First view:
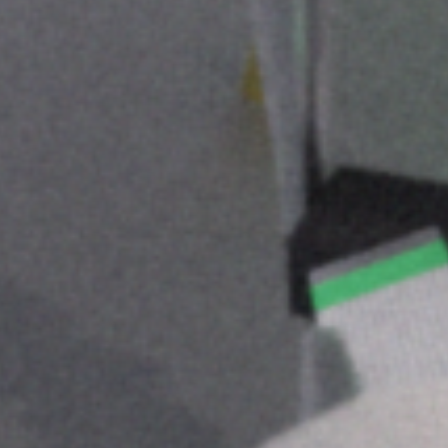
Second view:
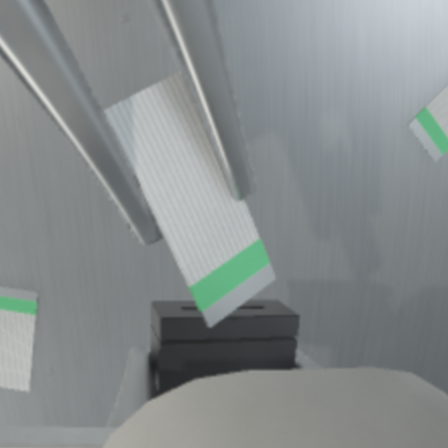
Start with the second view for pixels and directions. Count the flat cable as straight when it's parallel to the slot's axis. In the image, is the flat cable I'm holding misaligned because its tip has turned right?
Yes

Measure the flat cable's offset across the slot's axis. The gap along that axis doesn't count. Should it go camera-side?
No.

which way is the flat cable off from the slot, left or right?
right

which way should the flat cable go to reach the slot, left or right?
left

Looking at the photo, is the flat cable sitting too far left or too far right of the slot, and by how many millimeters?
Too far right, 4 mm

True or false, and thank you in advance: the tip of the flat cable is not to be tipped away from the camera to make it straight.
True

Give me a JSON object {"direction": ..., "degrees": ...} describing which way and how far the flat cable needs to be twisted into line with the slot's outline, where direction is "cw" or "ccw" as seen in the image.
{"direction": "cw", "degrees": 19}

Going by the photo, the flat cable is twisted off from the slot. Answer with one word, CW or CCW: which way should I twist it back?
CW

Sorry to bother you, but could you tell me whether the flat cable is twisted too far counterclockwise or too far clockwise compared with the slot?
Counterclockwise

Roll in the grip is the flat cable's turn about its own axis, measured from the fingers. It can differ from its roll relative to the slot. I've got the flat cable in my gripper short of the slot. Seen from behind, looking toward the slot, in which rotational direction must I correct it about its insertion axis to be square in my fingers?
Clockwise

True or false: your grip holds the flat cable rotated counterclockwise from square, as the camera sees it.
True

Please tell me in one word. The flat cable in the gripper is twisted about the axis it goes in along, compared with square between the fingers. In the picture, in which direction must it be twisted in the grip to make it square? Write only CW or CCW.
CW
